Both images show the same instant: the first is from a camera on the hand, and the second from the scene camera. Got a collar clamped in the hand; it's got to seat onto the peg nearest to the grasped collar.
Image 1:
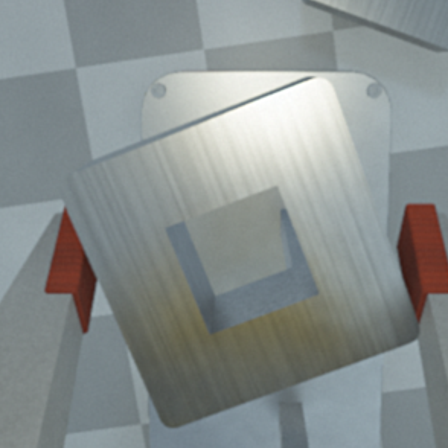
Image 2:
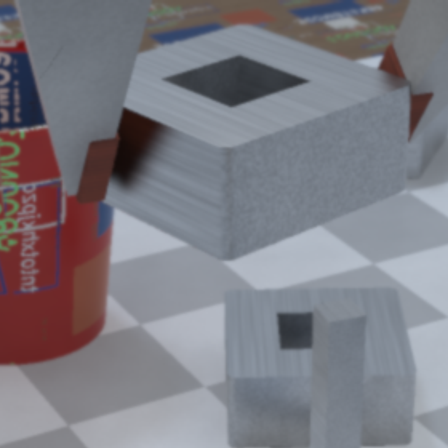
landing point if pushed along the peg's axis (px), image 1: x=244, y=211
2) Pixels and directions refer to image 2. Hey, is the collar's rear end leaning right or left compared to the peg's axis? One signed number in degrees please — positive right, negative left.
0
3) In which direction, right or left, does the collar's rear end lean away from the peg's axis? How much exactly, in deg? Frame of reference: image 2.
0°
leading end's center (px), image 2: x=236, y=186
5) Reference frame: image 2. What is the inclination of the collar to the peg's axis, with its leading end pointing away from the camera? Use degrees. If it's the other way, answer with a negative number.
0
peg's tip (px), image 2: x=339, y=309
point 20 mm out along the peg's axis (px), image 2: x=343, y=207
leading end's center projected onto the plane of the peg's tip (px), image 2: x=237, y=284
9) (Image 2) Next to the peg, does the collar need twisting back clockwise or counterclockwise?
clockwise
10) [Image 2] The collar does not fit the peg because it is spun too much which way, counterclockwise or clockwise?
counterclockwise
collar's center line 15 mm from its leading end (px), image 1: x=243, y=253
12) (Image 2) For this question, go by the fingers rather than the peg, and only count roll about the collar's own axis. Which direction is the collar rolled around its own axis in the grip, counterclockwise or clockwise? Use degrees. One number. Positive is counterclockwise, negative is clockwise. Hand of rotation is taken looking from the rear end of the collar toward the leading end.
21
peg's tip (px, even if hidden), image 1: x=310, y=286
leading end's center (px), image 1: x=243, y=232
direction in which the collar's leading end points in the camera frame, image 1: [0.00, -0.19, 0.98]
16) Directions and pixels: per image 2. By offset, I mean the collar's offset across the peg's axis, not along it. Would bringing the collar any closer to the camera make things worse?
No
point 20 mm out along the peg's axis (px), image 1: x=318, y=318
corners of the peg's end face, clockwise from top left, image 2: x=313, y=304, x=349, y=297, x=366, y=315, x=329, y=322
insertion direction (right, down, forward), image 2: [0.00, 0.83, 0.55]
